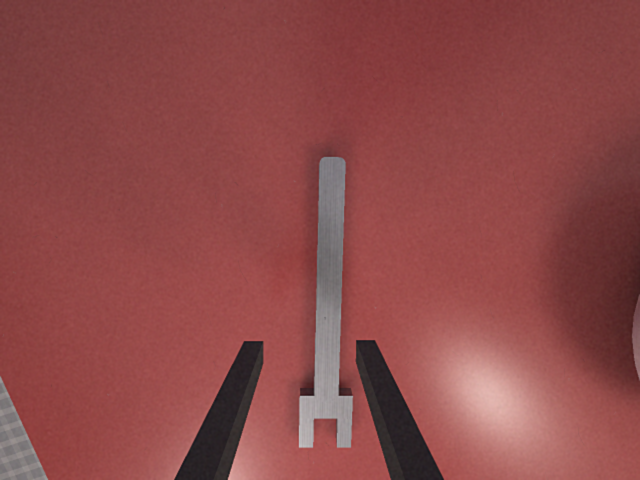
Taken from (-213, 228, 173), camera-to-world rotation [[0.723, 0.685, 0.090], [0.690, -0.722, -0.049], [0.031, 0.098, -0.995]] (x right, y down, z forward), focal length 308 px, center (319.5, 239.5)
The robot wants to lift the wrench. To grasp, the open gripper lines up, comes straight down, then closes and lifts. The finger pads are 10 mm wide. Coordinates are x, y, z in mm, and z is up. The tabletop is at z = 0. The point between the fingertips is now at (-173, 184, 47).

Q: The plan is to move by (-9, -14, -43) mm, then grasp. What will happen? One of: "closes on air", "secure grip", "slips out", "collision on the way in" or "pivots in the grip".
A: collision on the way in

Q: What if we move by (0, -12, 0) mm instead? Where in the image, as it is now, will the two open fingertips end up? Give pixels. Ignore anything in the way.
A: (244, 370) and (336, 369)

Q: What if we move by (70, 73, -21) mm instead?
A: (473, 319) and (549, 319)
